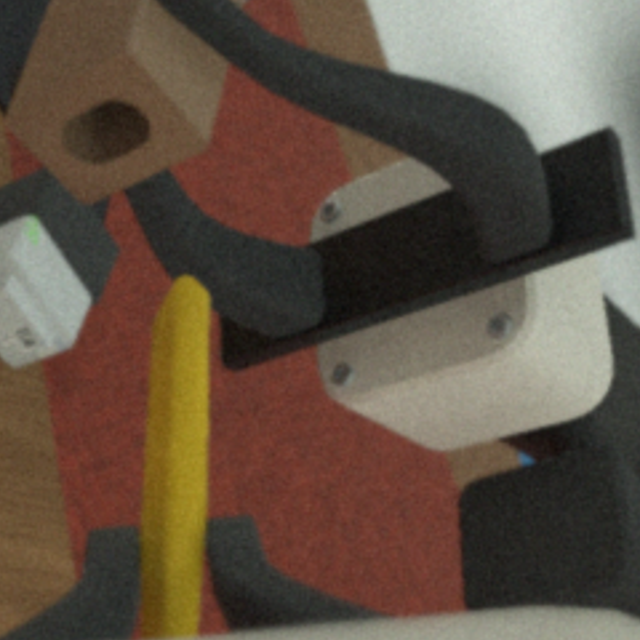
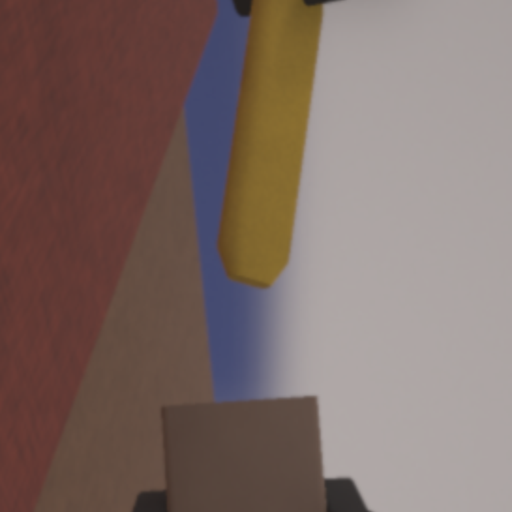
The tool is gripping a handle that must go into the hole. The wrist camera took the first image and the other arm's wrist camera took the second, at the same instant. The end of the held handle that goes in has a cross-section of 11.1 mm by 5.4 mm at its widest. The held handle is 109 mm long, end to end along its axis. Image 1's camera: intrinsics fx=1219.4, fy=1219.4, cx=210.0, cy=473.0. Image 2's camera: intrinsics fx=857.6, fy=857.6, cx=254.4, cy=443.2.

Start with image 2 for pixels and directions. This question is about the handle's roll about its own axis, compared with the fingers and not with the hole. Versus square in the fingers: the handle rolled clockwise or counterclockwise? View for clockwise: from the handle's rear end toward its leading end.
clockwise

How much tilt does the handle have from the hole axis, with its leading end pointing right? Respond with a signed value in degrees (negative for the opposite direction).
-12

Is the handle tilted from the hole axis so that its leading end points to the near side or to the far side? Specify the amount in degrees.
1 deg to the near side

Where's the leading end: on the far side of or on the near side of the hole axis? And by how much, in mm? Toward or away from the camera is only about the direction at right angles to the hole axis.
18.8 mm to the near side

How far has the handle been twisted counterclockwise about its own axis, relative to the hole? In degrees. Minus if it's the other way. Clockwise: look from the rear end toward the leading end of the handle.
28

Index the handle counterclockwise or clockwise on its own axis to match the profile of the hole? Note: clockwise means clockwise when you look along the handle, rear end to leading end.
clockwise
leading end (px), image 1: (181, 293)
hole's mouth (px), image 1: (105, 133)
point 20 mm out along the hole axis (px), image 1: (71, 236)
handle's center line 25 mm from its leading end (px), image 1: (176, 422)
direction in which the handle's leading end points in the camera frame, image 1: [0.01, -0.75, 0.66]
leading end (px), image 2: (249, 281)
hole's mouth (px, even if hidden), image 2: (239, 408)
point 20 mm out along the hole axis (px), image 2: (231, 287)
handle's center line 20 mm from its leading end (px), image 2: (268, 147)
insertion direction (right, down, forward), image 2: [0.07, 0.99, -0.09]
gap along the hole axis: 15.4 mm
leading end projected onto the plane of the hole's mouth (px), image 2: (256, 389)
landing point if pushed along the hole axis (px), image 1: (200, 216)
